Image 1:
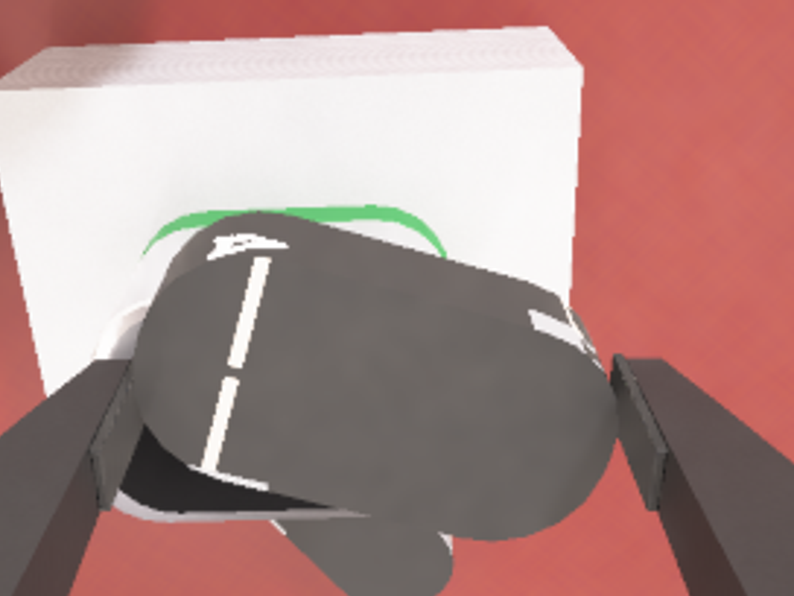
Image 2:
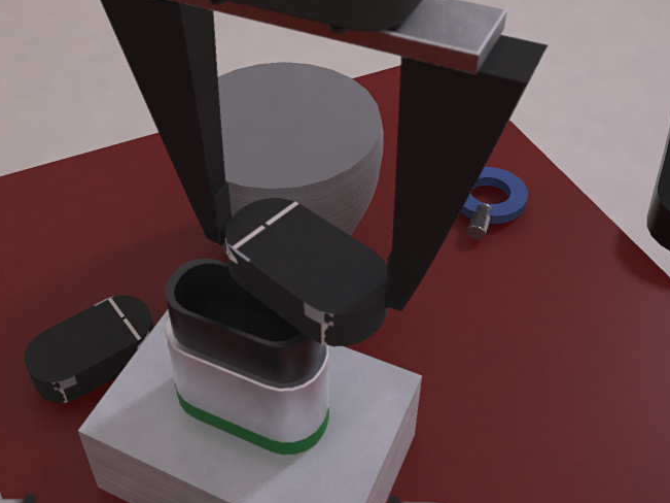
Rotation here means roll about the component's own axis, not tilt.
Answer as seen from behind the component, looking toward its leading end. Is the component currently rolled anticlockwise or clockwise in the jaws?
Clockwise
